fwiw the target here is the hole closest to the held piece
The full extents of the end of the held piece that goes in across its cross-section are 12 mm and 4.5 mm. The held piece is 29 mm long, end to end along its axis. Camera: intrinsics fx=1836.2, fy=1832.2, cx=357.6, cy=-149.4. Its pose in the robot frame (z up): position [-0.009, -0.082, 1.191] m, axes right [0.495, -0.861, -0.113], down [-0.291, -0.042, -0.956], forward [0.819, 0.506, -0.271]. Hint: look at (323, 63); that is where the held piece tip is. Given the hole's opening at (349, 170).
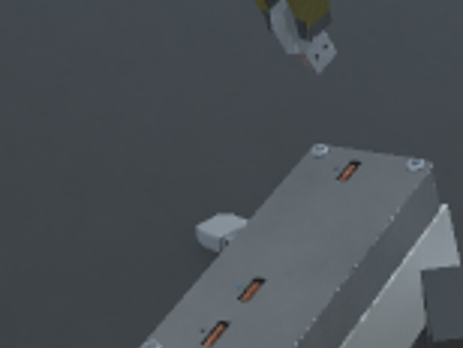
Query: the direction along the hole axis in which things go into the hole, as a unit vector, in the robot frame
[0.17, 0.00, -0.99]
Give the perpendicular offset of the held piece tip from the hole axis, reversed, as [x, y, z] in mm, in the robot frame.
[0.0, 0.0, 0.0]
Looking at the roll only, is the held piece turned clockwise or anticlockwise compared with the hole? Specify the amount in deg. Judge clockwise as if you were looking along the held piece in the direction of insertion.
Hard to tell from this view: probably between 36.0° clockwise and 2.0° anticlockwise. A closer look or another angle would help.
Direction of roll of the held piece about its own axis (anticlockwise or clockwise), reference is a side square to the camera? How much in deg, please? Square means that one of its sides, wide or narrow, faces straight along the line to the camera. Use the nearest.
Unclear from this view: probably between 22.0° anticlockwise and 60.0° anticlockwise. I'd look again from closer, or from another side.
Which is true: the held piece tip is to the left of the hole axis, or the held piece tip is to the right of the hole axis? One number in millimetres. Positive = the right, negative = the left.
0.0
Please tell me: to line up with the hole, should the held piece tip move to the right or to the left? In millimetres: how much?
0.0 mm
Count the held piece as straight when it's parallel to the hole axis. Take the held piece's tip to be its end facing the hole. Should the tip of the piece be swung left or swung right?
It should be swung left.
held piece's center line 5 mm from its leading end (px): (317, 53)
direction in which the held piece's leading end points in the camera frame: [0.43, 0.80, 0.43]
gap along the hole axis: 45.8 mm
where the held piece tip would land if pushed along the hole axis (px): (349, 170)
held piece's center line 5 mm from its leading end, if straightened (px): (320, 51)
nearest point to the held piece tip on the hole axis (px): (323, 63)
